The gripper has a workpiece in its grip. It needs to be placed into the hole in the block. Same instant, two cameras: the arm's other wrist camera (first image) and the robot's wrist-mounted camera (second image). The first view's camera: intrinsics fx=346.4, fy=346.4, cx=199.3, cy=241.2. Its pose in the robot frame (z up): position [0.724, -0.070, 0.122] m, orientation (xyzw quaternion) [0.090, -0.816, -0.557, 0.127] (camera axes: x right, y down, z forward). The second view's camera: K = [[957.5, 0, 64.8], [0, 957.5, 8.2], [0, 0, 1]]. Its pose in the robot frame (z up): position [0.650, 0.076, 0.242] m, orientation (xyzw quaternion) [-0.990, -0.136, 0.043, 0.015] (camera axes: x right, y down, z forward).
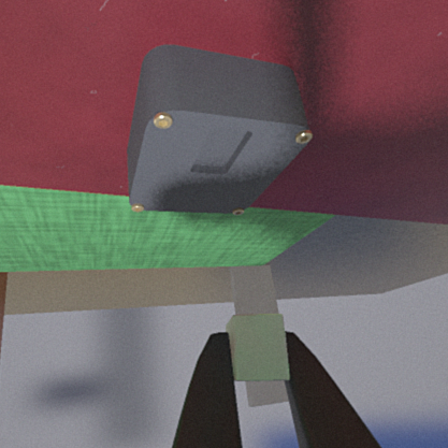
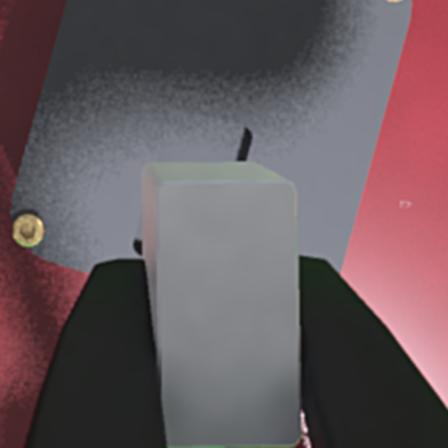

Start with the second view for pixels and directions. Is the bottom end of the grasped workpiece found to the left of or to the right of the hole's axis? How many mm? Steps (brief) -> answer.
Leading end at (203, 274), hole at (192, 191)
Gap along the axis ≈ 73.6 mm
Pushed straight in, it lands at (181, 194)
Its miss has a component of 11.1 px to the left
Scale that way ≈ 4.66 px/mm
Offset = 11.1 / 4.66 = 2.4 mm
So: 2.4 mm left

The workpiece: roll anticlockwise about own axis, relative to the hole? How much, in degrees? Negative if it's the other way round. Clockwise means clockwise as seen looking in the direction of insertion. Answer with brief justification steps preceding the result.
Across its leading end, its midline runs from (142, 275) to (263, 274)
Matched to the hole, that would run from (144, 258) to (261, 291)
So it's rolled about 16° anticlockwise
So: +16

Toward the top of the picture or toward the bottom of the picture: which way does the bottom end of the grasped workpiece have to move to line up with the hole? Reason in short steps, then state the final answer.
Leading end at (203, 274), hole at (192, 191)
Gap along the axis ≈ 73.6 mm
Pushed straight in, it lands at (181, 194)
Its miss has a component of 3.4 px toward the bottom of the picture
Scale that way ≈ 4.66 px/mm
Offset = 3.4 / 4.66 = 0.7 mm
So: Up

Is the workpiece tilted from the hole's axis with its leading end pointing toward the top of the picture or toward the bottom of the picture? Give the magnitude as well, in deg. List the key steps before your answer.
Leading end at (203, 274)
20 mm back along its center line: (228, 312)
If it were straight, that would be at (213, 314)
The difference has a component of 1.9 px toward the top of the picture
At about 8.53 px/mm, that's 1.9 / 8.53 = 0.2 mm
Its tail end leans asin(0.2 / 20) = 1° that way, so its leading end points toward the bottom of the picture
So: 1 deg down

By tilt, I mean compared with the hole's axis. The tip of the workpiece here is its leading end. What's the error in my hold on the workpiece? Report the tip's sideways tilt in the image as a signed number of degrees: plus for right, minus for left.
-5°

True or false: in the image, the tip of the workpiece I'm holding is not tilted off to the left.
False
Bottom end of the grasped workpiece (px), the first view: (251, 319)
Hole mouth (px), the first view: (219, 153)
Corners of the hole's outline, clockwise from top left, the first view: (211, 127), (254, 131), (225, 174), (189, 172)
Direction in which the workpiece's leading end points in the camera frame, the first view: [-0.02, -0.94, 0.34]
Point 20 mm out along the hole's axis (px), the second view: (198, 206)
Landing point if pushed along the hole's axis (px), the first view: (224, 152)

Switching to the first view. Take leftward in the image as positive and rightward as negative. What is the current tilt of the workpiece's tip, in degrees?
-5°
